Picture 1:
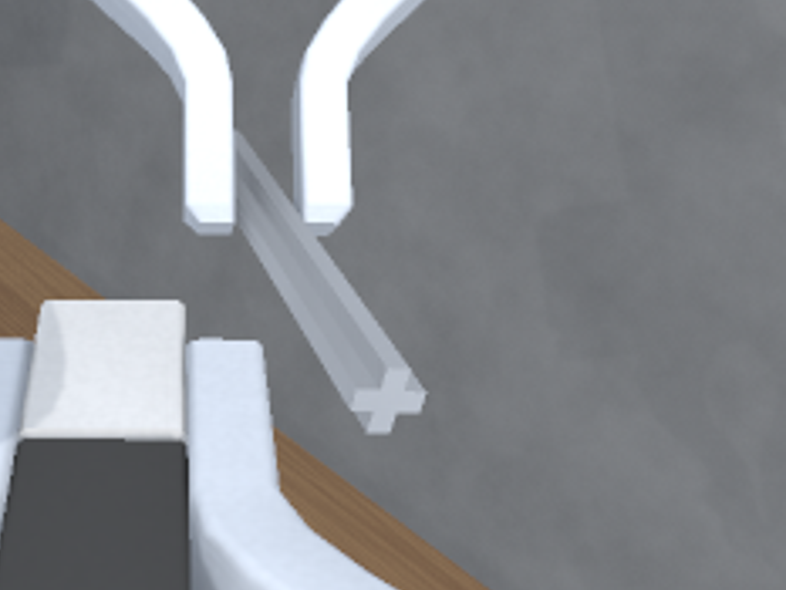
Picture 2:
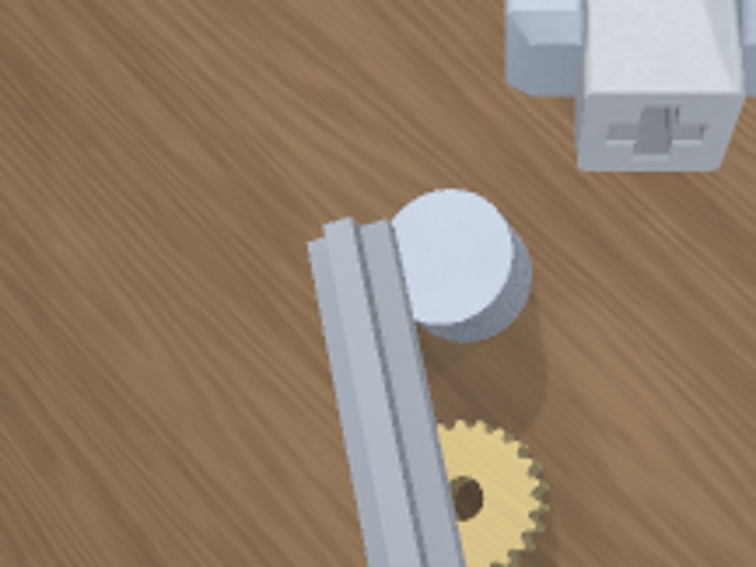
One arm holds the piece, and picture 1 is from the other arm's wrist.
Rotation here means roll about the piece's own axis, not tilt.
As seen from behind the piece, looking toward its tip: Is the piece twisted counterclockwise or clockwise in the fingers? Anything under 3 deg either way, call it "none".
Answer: counterclockwise

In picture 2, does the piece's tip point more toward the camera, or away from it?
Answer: away

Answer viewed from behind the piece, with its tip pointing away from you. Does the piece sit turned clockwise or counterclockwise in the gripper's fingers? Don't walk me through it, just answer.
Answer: counterclockwise

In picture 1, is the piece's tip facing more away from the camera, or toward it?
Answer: toward
